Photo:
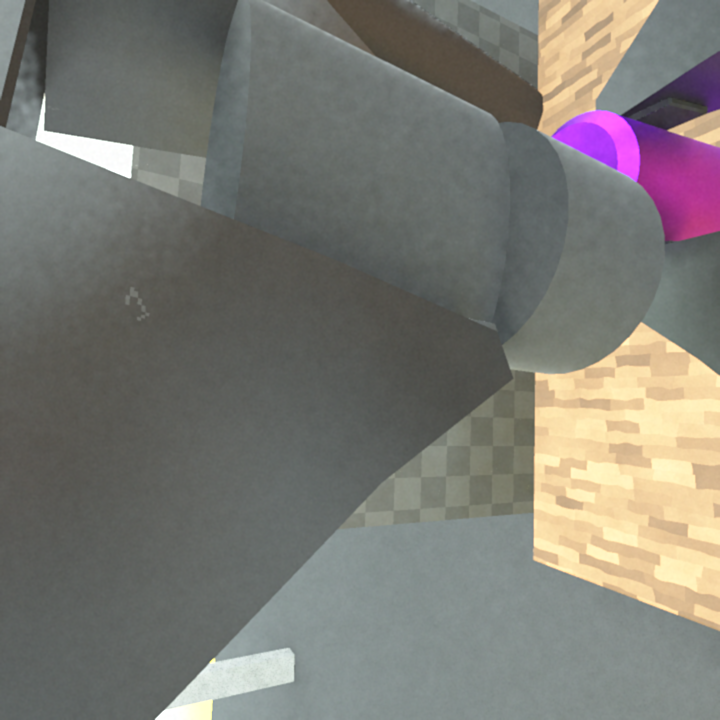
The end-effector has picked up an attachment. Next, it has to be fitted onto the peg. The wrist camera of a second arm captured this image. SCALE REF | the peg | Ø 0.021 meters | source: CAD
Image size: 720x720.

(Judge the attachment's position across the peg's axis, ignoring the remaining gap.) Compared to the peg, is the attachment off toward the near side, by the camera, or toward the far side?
Toward the near side, 8 mm.
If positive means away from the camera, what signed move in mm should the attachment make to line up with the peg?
+8 mm
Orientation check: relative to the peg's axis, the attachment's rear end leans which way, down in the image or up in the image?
Up
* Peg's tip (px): (568, 179)
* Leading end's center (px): (559, 273)
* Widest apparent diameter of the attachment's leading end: 217 px
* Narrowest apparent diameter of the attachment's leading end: 166 px
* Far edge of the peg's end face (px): (529, 177)
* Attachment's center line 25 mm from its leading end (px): (430, 234)
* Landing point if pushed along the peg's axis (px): (587, 275)
